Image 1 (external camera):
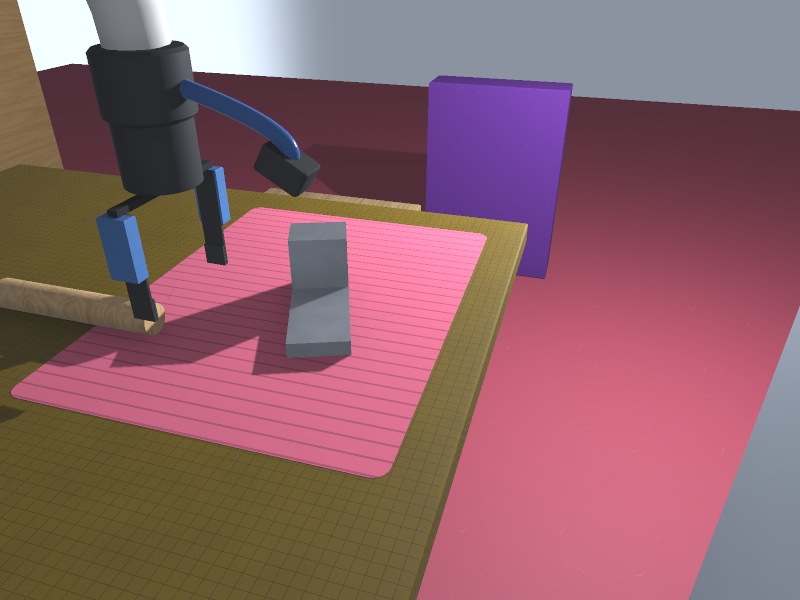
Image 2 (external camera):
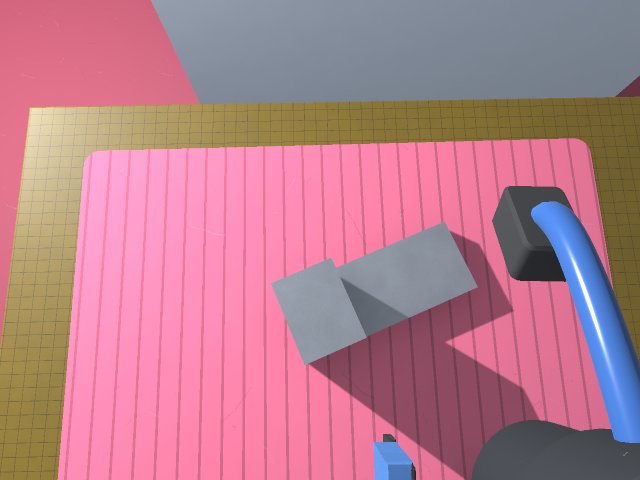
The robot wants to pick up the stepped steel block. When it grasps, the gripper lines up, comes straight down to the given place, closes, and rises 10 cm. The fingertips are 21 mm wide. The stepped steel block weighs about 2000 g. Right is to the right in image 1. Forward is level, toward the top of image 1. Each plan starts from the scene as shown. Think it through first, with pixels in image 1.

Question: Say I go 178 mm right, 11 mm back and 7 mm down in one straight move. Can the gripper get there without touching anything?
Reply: Path of the gripper's tip: [185, 288] to [376, 301]
Height above the table: 39 mm to 33 mm
After 61 mm, a finger hits the stepped steel block at [288, 237].
Answer: No

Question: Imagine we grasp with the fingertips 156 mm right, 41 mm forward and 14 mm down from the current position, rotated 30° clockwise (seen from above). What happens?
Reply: Open fingertips: [312, 299] and [395, 265]
Their height above the table: 25 mm
Way in: clear.
Between the pads: nothing. They close 2 mm to the side of it.
Answer: The fingers miss it, and close on air.
